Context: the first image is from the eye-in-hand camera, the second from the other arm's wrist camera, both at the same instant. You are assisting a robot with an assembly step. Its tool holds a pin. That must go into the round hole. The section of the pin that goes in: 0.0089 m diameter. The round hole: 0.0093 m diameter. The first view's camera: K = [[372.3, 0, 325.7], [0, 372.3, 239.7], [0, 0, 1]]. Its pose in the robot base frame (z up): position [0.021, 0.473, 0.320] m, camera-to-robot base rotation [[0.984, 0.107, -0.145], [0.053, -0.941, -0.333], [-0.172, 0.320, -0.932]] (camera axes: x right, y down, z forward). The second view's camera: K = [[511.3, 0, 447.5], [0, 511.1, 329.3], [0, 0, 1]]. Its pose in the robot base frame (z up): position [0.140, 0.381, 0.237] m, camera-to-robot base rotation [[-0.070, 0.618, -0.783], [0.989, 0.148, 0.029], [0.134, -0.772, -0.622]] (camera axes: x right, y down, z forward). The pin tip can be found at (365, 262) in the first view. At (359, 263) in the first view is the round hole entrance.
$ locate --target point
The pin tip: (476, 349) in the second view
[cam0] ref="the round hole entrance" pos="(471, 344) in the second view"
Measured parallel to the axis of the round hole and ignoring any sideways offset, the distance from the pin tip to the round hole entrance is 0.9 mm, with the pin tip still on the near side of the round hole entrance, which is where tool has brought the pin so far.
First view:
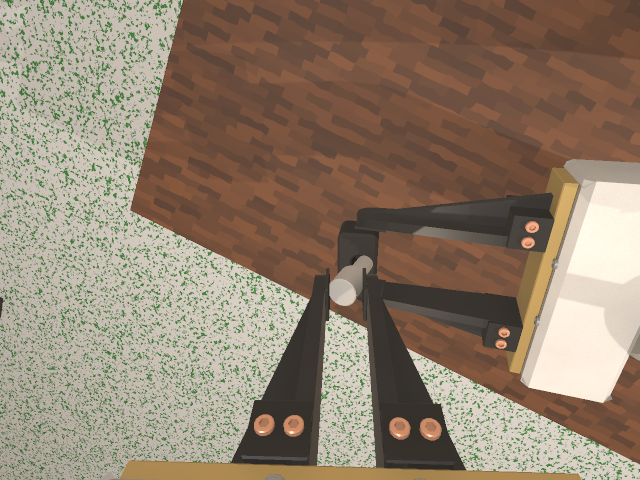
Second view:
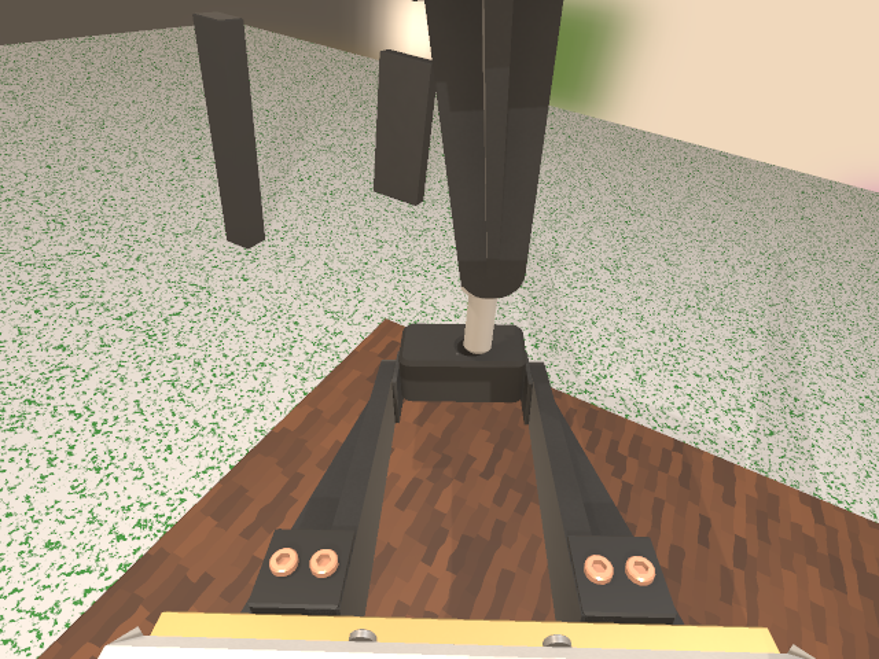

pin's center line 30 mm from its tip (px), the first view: (346, 287)
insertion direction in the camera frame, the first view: [0.17, -0.45, 0.87]
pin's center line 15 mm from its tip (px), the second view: (481, 306)
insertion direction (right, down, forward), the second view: [0.01, 0.78, 0.62]
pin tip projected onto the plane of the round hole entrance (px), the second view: (476, 351)
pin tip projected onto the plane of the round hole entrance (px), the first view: (365, 261)

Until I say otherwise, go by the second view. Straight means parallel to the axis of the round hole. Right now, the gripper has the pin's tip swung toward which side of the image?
Left

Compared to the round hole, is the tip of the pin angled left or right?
Left.

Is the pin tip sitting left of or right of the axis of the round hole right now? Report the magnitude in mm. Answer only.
right, 1.9 mm

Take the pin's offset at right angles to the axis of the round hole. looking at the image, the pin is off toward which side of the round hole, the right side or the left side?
the right side

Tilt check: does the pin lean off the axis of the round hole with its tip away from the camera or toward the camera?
toward

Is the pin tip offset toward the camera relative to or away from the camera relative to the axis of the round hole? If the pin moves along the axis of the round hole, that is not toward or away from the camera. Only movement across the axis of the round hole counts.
toward

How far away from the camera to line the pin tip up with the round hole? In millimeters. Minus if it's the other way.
+3.4

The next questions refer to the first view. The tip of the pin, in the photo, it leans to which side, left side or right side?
right

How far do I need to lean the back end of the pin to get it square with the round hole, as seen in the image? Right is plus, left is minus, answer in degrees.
14°

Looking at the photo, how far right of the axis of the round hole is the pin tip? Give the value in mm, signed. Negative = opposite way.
+3.2
